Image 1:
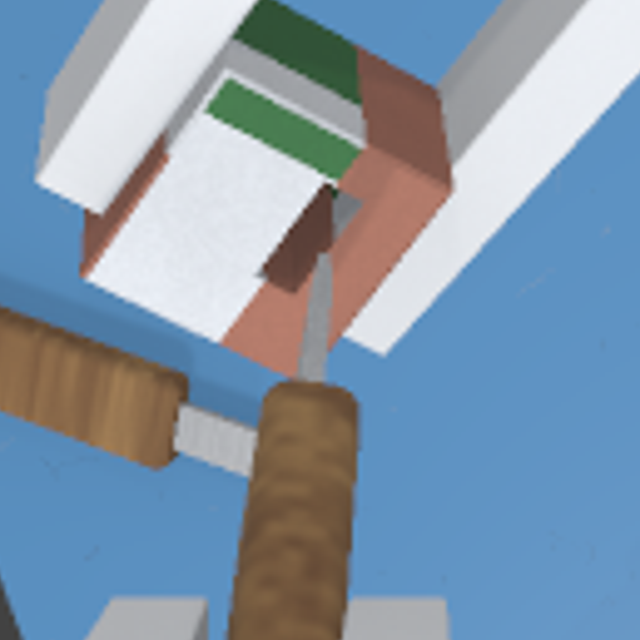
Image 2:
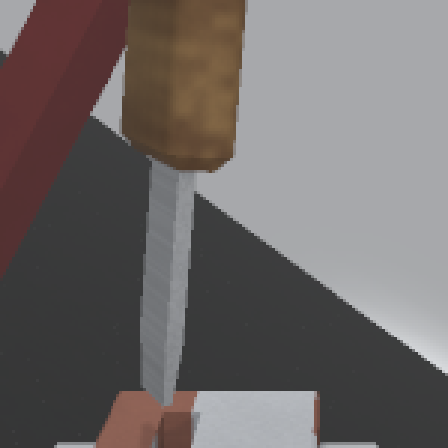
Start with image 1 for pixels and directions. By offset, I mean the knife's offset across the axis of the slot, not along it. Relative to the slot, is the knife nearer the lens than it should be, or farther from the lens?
Farther
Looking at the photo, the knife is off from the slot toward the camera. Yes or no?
No
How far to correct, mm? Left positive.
0.7 mm
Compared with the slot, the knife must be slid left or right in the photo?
Left
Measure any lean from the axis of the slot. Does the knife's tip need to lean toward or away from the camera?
It needs to lean toward the camera.
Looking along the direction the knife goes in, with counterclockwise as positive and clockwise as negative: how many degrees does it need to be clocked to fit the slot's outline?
-24.2°
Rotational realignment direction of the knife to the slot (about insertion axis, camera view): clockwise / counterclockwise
clockwise
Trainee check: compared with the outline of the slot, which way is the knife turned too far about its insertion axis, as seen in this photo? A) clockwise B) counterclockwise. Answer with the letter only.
B
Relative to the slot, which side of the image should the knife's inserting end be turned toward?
Left
